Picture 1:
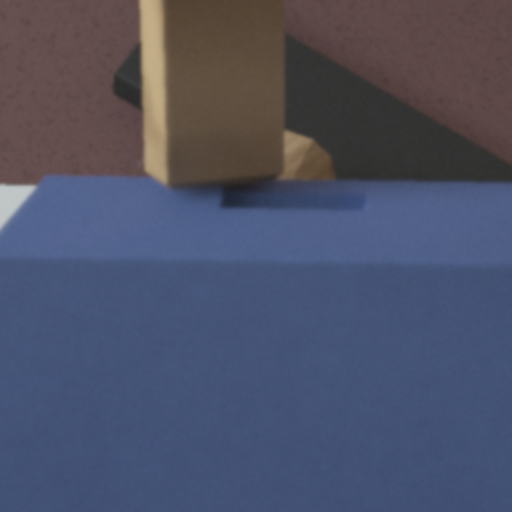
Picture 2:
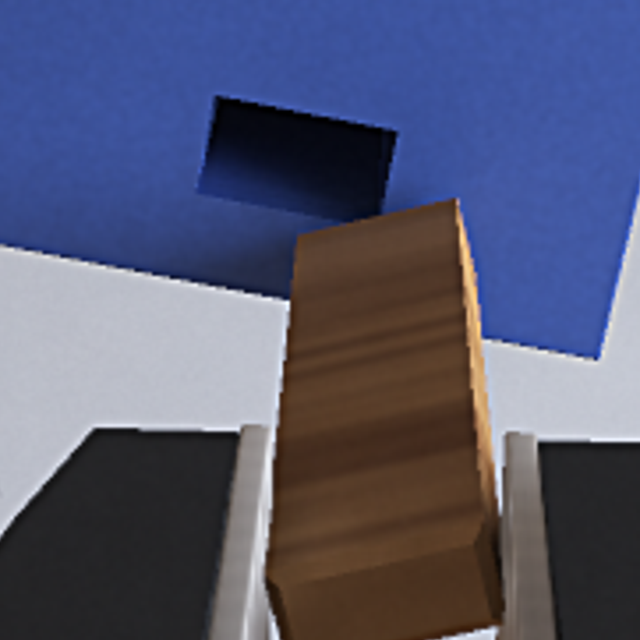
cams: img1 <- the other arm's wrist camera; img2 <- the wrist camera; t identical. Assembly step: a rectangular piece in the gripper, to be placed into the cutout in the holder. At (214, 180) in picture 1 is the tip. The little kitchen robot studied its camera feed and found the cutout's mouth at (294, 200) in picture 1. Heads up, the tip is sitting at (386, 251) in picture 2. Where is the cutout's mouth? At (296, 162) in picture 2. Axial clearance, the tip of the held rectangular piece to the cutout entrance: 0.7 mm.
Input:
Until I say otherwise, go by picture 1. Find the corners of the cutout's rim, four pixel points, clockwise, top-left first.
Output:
(223, 191), (365, 194), (368, 210), (218, 208)
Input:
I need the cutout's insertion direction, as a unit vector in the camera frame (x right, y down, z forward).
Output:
[-0.02, 0.94, 0.34]
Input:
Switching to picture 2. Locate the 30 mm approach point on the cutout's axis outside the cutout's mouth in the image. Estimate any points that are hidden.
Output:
(275, 313)
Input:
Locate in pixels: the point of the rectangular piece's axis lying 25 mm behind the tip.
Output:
(386, 369)
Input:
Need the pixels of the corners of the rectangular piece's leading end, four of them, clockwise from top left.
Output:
(311, 240), (447, 207), (461, 262), (325, 294)
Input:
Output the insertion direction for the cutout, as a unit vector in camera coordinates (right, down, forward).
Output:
[0.02, -0.35, 0.94]
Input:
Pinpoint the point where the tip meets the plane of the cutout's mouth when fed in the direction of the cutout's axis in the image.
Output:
(386, 248)
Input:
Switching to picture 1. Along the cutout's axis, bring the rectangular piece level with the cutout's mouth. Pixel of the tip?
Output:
(214, 188)
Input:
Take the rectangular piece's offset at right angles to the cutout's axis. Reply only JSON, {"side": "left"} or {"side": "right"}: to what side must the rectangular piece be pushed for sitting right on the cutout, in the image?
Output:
{"side": "right"}
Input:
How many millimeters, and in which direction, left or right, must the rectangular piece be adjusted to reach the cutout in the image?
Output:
6.8 mm, right
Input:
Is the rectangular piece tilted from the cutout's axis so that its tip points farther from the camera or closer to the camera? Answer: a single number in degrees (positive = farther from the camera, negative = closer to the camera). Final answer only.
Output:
2.3
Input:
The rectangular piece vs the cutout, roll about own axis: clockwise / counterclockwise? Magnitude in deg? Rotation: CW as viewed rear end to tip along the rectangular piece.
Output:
25.2° counterclockwise
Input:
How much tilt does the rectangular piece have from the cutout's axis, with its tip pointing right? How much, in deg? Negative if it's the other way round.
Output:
0.2
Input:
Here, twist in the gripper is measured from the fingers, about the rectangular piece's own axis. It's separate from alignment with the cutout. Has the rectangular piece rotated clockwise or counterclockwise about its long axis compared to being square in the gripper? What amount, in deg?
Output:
15.3° counterclockwise
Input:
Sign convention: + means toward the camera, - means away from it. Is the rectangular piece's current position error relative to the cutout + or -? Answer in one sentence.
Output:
The error is -.
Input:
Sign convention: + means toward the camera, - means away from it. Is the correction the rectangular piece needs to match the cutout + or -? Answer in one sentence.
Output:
The correction is +.
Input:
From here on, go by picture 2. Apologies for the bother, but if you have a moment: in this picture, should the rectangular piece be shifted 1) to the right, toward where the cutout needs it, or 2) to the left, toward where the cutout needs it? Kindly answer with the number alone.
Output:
2
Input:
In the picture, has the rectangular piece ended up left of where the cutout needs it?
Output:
No
